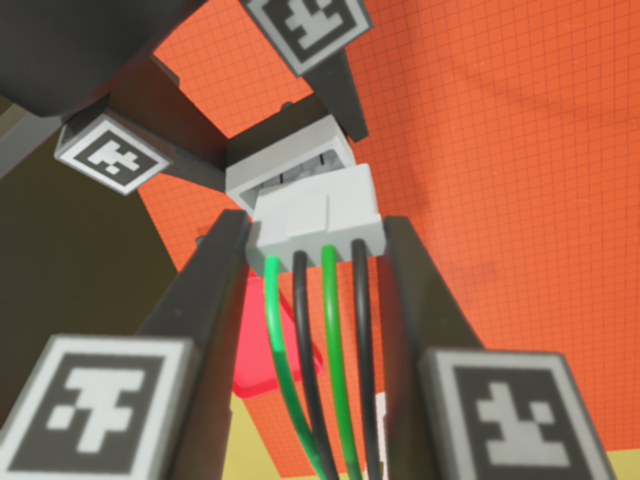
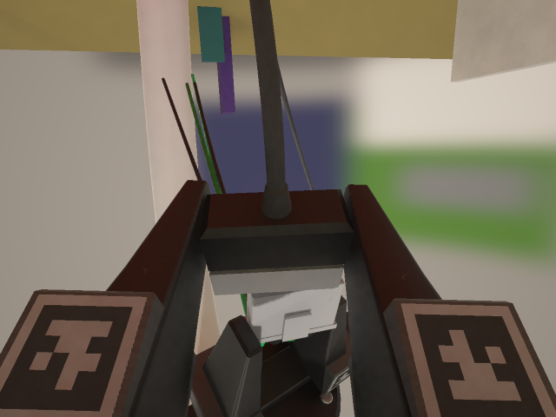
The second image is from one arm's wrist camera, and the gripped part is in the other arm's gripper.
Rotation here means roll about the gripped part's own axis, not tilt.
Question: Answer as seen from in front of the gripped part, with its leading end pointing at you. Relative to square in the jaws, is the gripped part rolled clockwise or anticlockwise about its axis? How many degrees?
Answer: clockwise, 19°
